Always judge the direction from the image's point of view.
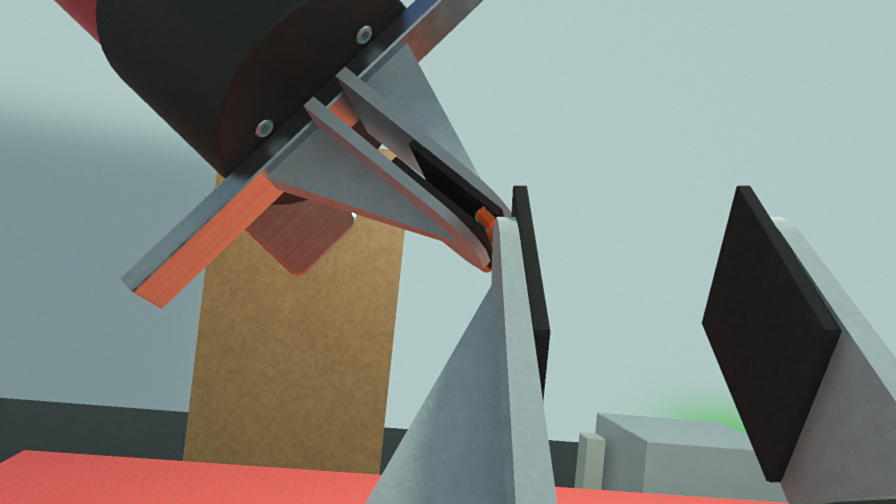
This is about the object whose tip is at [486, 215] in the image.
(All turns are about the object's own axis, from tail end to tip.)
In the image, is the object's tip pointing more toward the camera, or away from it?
Toward
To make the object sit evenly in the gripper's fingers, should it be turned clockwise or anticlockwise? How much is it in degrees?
Anticlockwise, 6°
